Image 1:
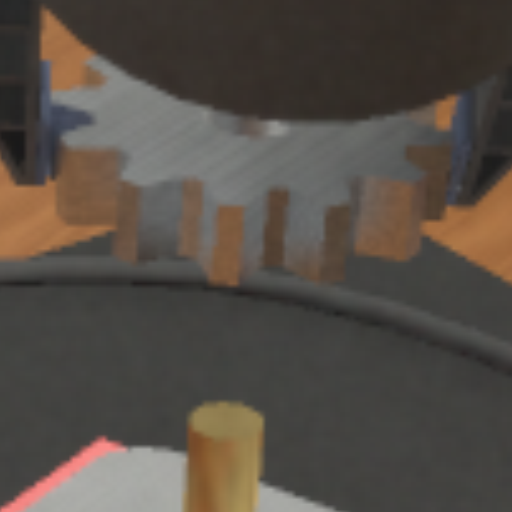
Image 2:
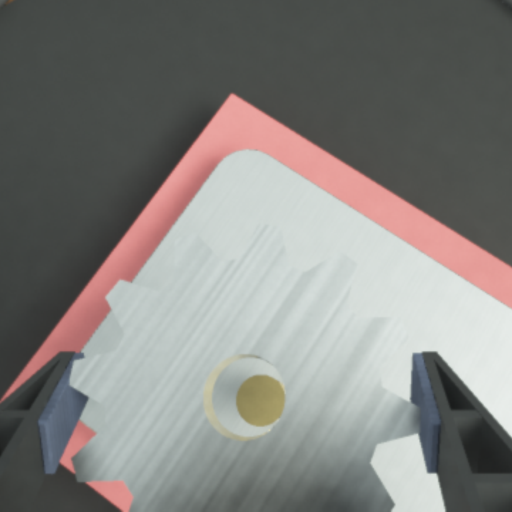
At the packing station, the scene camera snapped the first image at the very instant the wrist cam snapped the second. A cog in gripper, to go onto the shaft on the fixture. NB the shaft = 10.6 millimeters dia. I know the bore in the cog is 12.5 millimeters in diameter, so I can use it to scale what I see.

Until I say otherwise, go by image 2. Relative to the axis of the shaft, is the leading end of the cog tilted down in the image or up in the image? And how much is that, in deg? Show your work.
Leading end at [249, 396]
10 mm back along its center line: [244, 396]
If it were straight, that would be at [244, 396]
The difference has a component of 0.0 px down in the image
At about 6.87 px/mm, that's 0.0 / 6.87 = 0.0 mm
Its tail end leans asin(0.0 / 10) = 0° that way
=> 0 degrees
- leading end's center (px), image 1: [245, 193]
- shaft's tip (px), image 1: [226, 421]
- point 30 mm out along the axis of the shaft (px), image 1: [242, 229]
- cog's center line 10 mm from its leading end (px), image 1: [251, 125]
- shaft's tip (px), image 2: [260, 400]
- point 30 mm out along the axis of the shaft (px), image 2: [251, 401]
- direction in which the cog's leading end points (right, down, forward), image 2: [0.00, 0.32, 0.95]
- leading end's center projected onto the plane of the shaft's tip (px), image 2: [260, 396]
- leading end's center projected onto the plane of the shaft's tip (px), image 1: [226, 418]
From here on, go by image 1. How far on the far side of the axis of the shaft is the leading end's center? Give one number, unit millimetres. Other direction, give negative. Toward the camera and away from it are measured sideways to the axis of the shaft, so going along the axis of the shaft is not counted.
0.8
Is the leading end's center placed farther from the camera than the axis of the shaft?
yes
